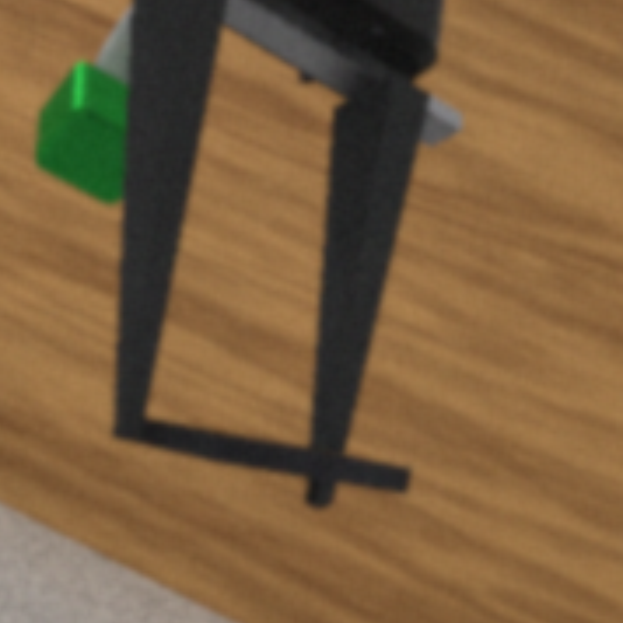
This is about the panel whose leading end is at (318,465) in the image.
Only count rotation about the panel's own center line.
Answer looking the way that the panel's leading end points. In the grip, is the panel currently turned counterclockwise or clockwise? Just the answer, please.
Clockwise
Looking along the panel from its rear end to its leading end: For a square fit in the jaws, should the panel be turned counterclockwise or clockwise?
Counterclockwise
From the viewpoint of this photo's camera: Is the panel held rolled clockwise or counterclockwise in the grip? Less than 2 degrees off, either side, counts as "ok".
Counterclockwise
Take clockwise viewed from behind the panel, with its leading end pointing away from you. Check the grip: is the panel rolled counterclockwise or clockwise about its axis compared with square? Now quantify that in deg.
10 degrees clockwise
